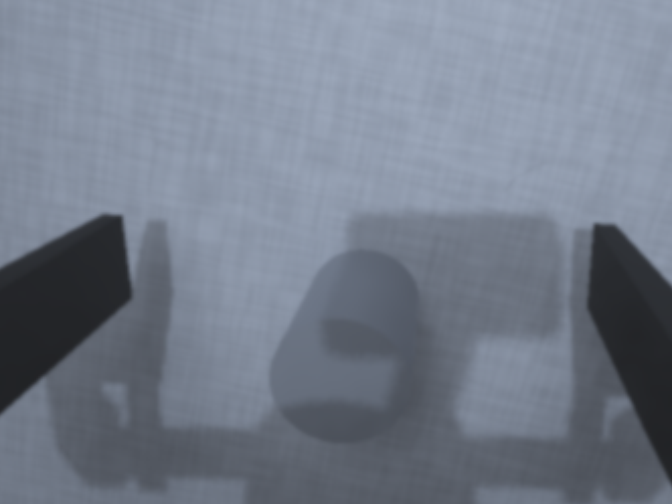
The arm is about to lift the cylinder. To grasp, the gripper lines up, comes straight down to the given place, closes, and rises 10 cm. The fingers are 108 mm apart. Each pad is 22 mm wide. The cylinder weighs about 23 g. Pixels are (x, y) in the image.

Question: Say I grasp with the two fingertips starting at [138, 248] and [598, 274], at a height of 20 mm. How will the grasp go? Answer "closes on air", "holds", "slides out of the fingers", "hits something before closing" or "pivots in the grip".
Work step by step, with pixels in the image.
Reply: Way in: clear.
The fingers overlap it by 13 mm from their tips.
They meet a corner or a slope.
That's too steep for friction to hold.
Answer: slides out of the fingers
